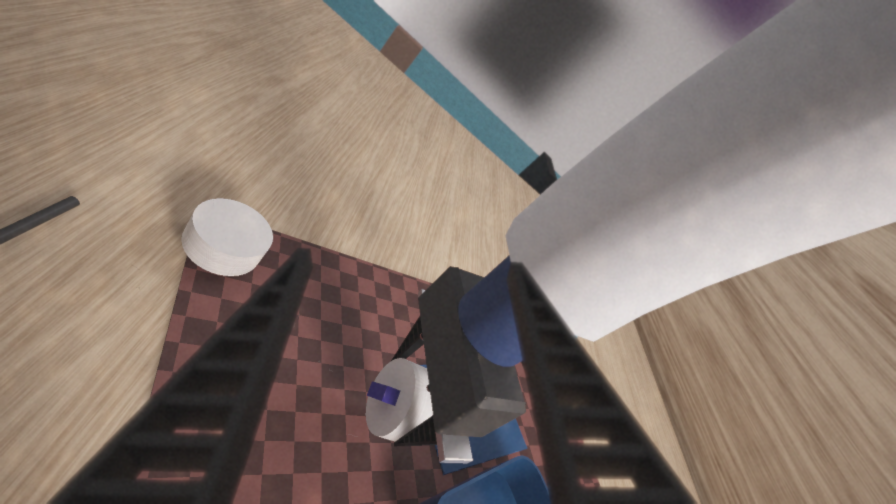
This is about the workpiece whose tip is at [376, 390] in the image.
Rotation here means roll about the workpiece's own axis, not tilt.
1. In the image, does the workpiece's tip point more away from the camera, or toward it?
Toward
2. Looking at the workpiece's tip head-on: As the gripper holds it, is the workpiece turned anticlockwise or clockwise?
Clockwise
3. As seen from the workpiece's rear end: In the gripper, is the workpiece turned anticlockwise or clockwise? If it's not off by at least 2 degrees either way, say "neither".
Anticlockwise
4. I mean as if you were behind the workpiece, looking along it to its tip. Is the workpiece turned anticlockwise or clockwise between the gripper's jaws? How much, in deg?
Anticlockwise, 32 degrees
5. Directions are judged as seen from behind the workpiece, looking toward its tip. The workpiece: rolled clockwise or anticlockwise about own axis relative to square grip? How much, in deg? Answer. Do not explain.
Anticlockwise, 32 degrees
